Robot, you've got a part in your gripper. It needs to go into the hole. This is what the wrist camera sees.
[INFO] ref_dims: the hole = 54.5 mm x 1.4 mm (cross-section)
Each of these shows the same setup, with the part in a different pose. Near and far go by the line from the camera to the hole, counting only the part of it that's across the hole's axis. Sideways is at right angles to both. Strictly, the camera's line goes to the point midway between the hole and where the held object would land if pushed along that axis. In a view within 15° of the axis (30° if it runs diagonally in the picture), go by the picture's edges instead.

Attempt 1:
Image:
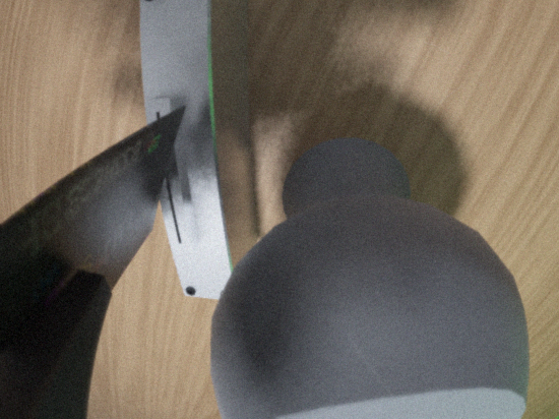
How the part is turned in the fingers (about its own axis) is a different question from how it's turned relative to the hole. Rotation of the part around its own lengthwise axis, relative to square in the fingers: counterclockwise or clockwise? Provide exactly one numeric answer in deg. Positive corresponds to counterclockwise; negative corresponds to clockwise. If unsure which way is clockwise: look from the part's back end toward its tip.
-25
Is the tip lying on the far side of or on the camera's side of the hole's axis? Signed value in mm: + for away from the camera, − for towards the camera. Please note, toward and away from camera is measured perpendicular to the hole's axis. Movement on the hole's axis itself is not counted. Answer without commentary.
-2.8
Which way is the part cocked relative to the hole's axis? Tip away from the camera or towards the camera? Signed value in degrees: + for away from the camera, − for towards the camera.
3
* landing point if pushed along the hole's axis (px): (166, 172)
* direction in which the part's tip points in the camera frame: [-0.07, -0.38, 0.92]

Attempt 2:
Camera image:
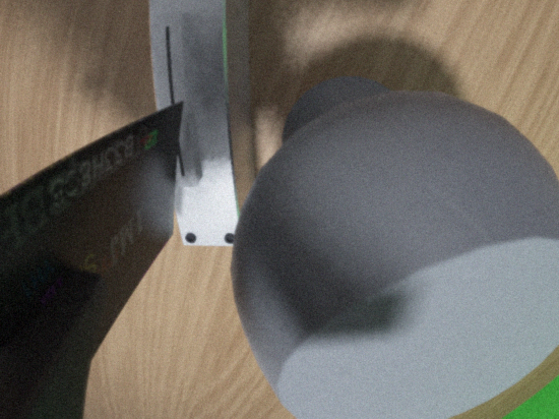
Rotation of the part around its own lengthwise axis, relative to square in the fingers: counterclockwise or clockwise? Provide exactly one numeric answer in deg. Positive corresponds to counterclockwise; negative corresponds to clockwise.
-14
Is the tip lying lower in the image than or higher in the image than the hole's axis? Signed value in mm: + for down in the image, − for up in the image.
24.4
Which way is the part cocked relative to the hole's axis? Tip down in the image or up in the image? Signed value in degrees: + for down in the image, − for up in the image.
3
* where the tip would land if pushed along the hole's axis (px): (178, 169)
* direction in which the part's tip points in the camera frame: [-0.01, -0.38, 0.93]

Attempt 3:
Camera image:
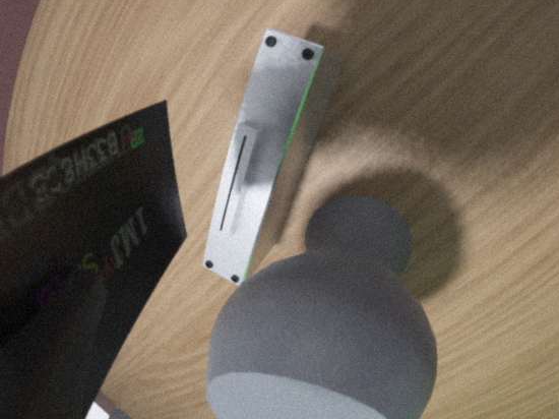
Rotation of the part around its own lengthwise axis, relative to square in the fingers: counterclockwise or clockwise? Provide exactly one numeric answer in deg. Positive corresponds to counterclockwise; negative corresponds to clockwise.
0
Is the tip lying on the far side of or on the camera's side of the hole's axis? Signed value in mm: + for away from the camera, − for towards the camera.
-9.1
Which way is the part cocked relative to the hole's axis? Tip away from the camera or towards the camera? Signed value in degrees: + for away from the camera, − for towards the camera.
10
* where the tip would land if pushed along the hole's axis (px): (228, 148)
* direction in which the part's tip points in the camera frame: [-0.01, -0.38, 0.93]

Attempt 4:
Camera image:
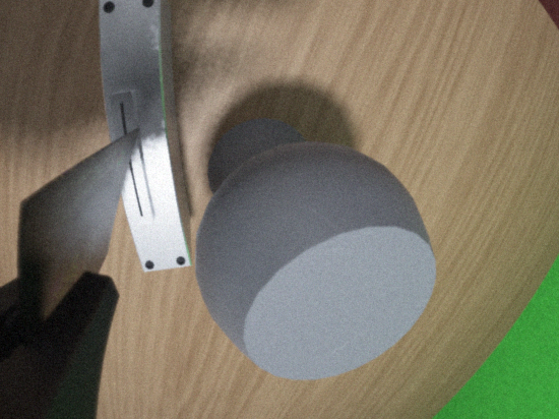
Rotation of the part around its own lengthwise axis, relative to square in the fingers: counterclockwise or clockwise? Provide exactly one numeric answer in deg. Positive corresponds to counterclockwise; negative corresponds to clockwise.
-24
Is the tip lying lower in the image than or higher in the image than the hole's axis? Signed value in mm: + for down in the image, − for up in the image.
4.3
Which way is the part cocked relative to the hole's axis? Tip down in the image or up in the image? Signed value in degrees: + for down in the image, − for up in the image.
7
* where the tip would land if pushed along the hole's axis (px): (130, 172)
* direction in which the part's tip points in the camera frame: [-0.38, -0.24, 0.89]

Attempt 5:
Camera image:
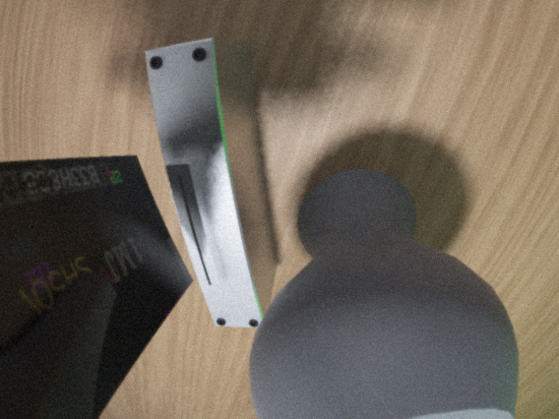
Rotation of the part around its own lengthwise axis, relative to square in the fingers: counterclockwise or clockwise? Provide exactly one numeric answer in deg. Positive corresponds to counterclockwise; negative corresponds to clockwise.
24
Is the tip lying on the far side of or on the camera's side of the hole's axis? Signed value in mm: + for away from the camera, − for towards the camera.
-3.2
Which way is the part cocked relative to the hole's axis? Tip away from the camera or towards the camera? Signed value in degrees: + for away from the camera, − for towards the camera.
17
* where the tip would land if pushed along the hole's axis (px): (170, 209)
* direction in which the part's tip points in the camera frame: [-0.10, -0.07, 0.99]
